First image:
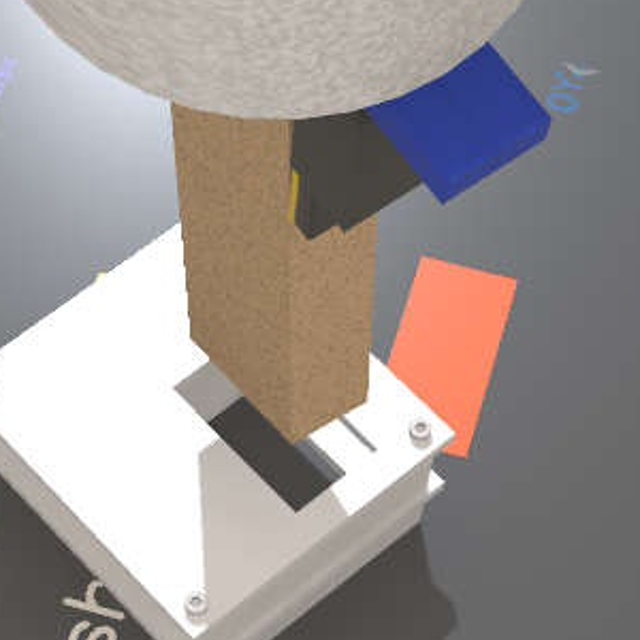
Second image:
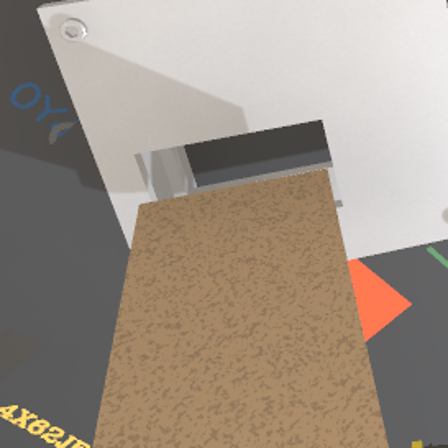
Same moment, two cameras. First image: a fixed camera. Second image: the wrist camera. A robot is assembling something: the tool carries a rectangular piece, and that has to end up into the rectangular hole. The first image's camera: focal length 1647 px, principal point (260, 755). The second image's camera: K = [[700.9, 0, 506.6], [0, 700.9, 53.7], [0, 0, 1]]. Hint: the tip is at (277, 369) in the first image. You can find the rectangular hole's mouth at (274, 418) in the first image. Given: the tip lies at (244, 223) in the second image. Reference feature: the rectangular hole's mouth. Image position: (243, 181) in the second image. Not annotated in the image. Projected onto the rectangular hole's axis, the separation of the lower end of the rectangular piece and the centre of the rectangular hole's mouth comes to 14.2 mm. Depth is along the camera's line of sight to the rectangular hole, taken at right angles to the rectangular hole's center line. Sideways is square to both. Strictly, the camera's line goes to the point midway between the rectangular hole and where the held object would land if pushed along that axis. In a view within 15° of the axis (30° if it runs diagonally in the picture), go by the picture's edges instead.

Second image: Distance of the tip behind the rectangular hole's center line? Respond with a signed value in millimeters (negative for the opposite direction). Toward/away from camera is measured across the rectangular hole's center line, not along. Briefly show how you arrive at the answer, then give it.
The second image: tip at (244, 223), rectangular hole at (243, 181)
The first image: tip at (277, 369), rectangular hole at (274, 418)
Let g be the gap along the axis, d the offset away from the second image's camera, and s the offset to the right in the second image
s ≈ 2.8 mm
In the second image it looks 8.4 mm out along the axis: 0.52 g + 0.85 d - 0.01 s = 8.4
In the first image it looks 0.5 mm across the axis (right is positive): 0.97 d - 0.26 s = 0.5
Solving: g = 14.1 mm, d = 1.3 mm
Answer: 1.3

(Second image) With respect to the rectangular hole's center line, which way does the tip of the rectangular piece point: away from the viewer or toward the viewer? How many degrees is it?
0°

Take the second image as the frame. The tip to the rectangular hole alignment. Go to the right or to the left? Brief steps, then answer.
Tip at (244, 223), rectangular hole at (243, 181)
Gap along the axis ≈ 14.2 mm
Pushed straight in, it lands at (254, 188)
Its miss has a component of 12.7 px to the right
Scale that way ≈ 4.48 px/mm
Offset = 12.7 / 4.48 = 2.8 mm
Answer: left

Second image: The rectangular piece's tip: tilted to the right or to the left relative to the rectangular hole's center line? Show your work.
Tip at (244, 223)
50 mm back along its center line: (249, 417)
If it were straight, that would be at (190, 412)
The difference has a component of 59.4 px to the right
At about 6.84 px/mm, that's 59.4 / 6.84 = 8.7 mm
Its rear end leans asin(8.7 / 50) = 10° that way, so its tip points to the left
Answer: left

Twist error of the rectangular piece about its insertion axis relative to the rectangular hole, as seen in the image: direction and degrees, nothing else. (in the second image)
clockwise 6°

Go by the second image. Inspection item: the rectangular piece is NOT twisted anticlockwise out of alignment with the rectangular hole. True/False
True

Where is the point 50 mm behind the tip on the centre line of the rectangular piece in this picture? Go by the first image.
(273, 179)

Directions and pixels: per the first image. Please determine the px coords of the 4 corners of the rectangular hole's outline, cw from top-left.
(171, 387), (252, 327), (378, 449), (296, 513)

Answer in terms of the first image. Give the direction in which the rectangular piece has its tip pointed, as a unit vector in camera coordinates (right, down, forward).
[0.02, 0.51, 0.86]

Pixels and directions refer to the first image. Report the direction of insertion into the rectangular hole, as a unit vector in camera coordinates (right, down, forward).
[-0.01, 0.35, 0.94]

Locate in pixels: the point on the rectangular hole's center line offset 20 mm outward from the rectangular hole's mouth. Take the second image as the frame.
(227, 231)

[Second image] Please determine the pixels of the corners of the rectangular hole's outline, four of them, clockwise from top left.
(134, 154), (321, 119), (343, 206), (166, 242)

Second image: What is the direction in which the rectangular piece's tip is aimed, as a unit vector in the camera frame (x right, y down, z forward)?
[-0.34, -0.40, 0.85]

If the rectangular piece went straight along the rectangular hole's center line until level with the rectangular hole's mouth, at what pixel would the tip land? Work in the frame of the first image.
(276, 406)

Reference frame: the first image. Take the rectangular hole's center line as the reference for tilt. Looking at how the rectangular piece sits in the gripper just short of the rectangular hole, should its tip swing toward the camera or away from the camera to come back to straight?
Its tip should swing 10° away from the camera.

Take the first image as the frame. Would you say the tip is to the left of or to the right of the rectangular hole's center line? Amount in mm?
right, 0.5 mm
